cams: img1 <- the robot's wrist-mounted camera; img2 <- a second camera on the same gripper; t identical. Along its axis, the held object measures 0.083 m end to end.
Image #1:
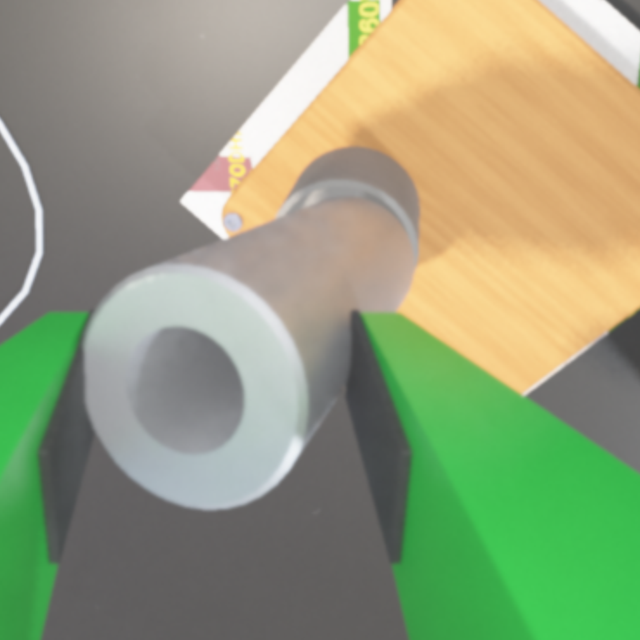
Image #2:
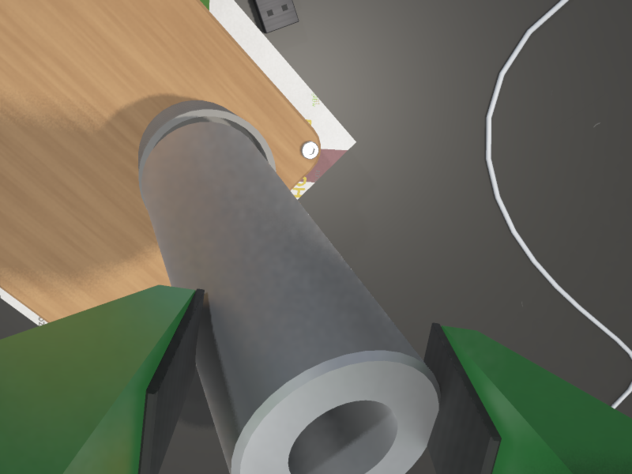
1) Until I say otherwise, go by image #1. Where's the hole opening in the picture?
(341, 250)
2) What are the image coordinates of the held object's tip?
(346, 262)
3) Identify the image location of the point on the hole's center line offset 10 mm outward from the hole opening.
(336, 268)
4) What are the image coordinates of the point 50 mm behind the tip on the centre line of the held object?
(274, 318)
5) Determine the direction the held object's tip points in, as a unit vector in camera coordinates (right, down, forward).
[0.38, -0.11, 0.92]
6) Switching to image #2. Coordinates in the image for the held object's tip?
(204, 181)
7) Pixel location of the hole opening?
(209, 178)
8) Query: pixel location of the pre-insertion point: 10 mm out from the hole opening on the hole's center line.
(214, 187)
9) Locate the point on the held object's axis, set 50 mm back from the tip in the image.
(267, 300)
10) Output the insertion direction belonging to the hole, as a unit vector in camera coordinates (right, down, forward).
[-0.26, -0.28, 0.92]
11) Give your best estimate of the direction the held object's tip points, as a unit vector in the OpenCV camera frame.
[-0.35, -0.48, 0.80]
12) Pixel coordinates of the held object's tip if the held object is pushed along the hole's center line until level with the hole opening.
(202, 176)
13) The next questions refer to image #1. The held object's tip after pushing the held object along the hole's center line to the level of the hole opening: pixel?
(349, 252)
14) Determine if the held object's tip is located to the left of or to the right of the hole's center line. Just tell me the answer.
right
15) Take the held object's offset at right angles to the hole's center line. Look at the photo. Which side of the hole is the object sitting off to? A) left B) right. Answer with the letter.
B
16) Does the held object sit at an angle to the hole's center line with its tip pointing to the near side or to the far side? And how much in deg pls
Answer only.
far side, 10 deg
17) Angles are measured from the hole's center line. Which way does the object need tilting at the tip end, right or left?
Left
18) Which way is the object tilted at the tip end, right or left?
Right
